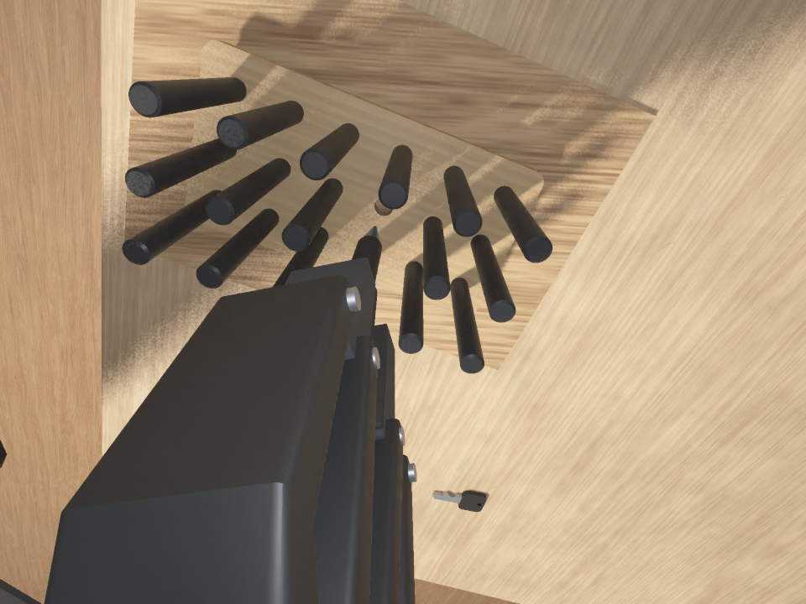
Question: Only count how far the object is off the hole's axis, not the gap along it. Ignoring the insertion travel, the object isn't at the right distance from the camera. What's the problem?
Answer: It's too far from the camera.
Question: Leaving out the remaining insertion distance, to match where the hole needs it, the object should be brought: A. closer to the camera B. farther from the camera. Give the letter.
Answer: A
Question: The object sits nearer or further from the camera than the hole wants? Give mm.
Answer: Further, 1.0 mm.
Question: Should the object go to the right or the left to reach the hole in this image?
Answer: The right
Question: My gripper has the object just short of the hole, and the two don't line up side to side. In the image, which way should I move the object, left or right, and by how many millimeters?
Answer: Right, 1.4 mm
